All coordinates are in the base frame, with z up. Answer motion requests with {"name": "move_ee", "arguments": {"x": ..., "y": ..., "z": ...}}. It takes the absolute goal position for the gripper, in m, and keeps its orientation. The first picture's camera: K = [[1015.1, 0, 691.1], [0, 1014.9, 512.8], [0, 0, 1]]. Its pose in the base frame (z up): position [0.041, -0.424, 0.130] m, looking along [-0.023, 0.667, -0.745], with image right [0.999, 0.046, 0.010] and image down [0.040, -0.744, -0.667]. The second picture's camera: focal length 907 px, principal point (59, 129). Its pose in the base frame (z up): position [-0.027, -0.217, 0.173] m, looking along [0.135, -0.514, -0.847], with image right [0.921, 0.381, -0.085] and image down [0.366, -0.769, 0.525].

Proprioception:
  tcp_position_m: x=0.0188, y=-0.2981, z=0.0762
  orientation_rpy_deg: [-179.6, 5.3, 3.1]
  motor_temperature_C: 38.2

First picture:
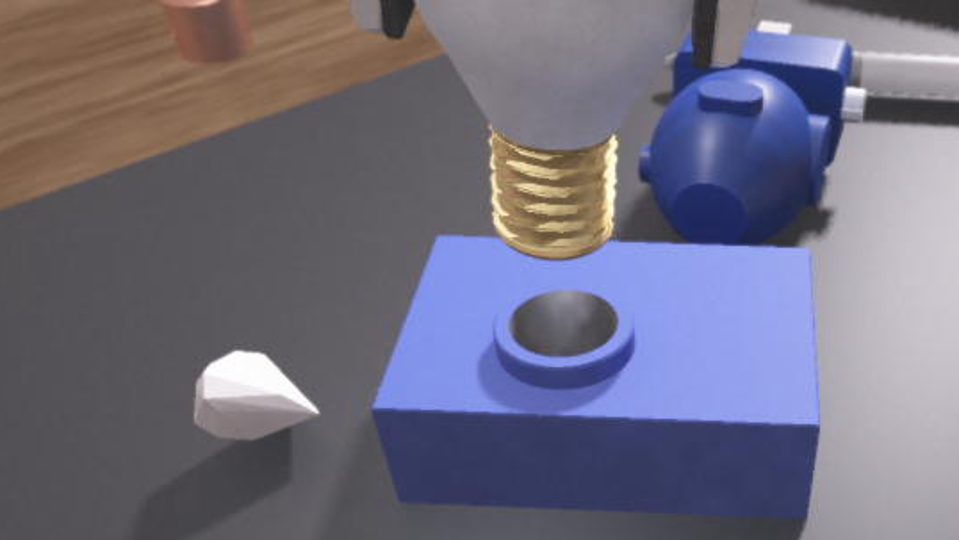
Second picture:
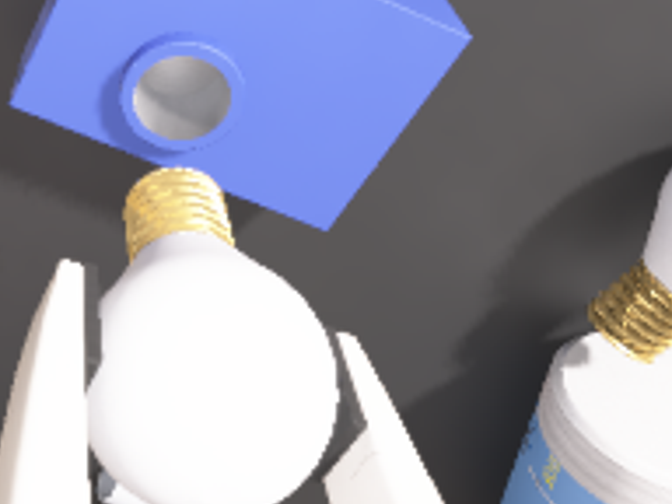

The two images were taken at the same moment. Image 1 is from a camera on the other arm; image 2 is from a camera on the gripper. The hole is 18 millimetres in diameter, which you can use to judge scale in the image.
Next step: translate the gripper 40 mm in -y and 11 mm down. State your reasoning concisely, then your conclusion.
Now at x=0.0188, y=-0.2981, z=0.0762
Move by x=0.0000, y=-0.0400, z=-0.0110
x: 0.0188 + 0.0000 = 0.0188
y: -0.2981 - 0.0400 = -0.3381
z: 0.0762 - 0.0110 = 0.0652
So: {"name": "move_ee", "arguments": {"x": 0.0188, "y": -0.3381, "z": 0.0652}}
